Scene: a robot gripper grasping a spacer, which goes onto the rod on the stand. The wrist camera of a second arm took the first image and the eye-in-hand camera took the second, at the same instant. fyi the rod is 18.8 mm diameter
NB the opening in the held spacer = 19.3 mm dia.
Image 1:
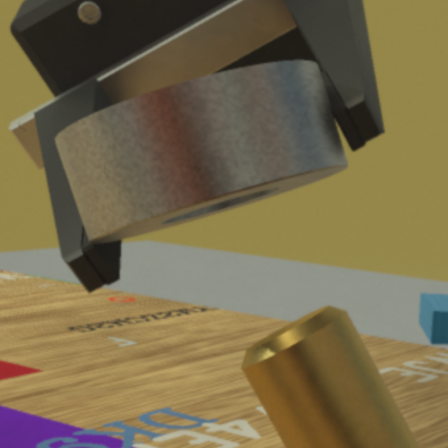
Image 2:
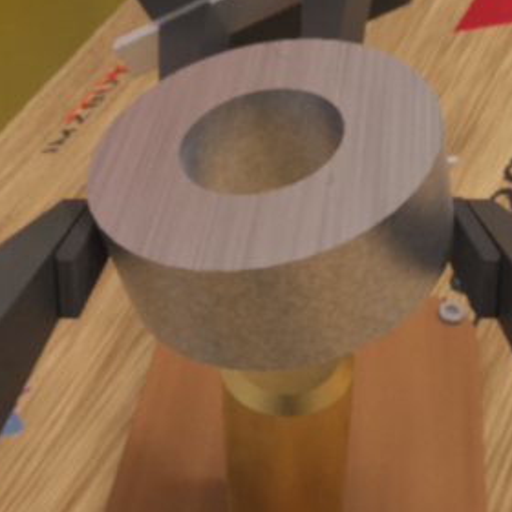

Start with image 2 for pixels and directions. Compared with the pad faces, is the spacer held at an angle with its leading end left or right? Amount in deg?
Right, 11°

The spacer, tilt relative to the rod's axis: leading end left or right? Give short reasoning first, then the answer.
Leading end at (287, 236)
10 mm back along its center line: (270, 176)
If it were straight, that would be at (287, 174)
The difference has a component of 16.6 px left
At about 8.51 px/mm, that's 16.6 / 8.51 = 2.0 mm
Its tail end leans asin(2.0 / 10) = 12° that way, so its leading end points right
=> Right

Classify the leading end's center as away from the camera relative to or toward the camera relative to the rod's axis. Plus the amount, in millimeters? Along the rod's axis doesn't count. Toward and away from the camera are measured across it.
Toward, 0.1 mm

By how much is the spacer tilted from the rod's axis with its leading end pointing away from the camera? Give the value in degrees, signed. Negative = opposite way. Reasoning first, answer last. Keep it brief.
Leading end at (287, 236)
10 mm back along its center line: (270, 176)
If it were straight, that would be at (287, 174)
The difference has a component of 0.7 px toward the camera
At about 5.39 px/mm, that's 0.7 / 5.39 = 0.1 mm
Its tail end leans asin(0.1 / 10) = 1° that way, so its leading end points away from the camera
=> 1

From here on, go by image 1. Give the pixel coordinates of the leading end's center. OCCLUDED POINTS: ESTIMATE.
(221, 205)

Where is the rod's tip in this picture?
(287, 327)

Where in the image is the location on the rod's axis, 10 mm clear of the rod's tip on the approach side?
(256, 271)

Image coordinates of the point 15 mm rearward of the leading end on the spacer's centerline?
(190, 110)

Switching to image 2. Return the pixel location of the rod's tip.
(287, 350)

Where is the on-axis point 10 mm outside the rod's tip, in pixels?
(287, 300)

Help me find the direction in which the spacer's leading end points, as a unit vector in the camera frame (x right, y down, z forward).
[0.20, 0.79, 0.59]

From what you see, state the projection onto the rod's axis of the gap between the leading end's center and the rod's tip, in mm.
21.4 mm

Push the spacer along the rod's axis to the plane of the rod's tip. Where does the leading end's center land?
(286, 350)

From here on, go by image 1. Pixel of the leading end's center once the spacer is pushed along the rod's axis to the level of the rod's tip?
(288, 327)
